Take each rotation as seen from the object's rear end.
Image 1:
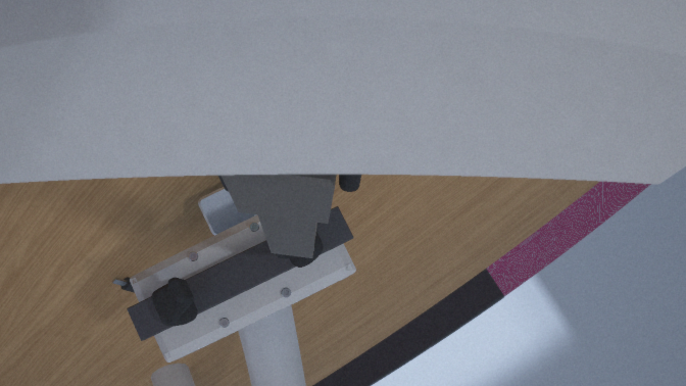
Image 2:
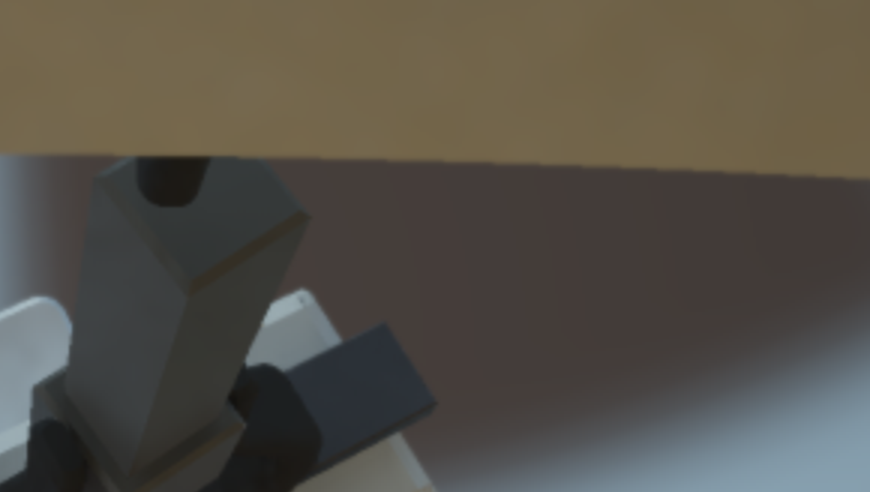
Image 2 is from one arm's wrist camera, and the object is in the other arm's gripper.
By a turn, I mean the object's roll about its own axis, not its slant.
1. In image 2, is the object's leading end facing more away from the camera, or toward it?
Toward

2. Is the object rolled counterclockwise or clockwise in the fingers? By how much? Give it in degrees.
Clockwise, 7°

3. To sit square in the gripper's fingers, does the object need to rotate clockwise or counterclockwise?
Counterclockwise
